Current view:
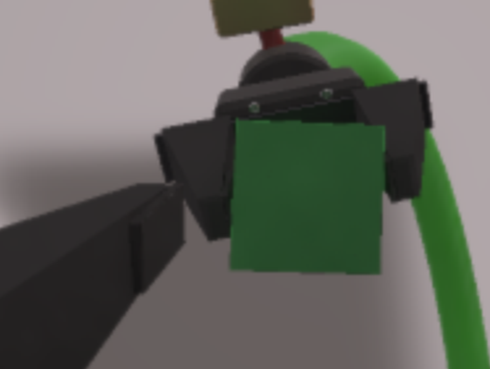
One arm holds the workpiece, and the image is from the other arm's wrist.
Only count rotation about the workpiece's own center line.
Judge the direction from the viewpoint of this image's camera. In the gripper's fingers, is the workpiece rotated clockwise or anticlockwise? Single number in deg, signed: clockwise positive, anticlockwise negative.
14
